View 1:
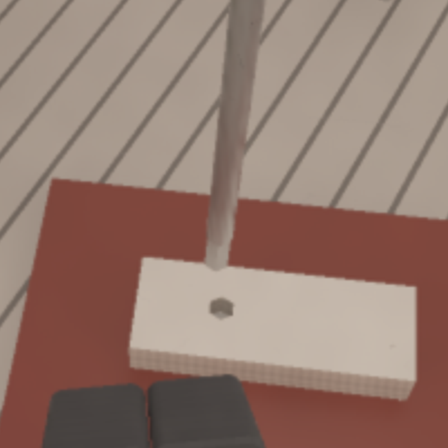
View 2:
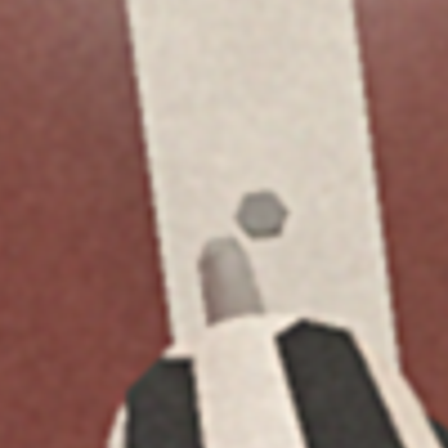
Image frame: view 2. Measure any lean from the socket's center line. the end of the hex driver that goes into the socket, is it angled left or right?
left
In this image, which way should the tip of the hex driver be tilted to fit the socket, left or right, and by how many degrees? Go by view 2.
Right, 2 degrees
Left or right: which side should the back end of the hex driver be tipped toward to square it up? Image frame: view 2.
Left
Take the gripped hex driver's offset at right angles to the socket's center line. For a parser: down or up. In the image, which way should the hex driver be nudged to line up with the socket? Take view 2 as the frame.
up
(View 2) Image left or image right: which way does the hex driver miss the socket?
Image left
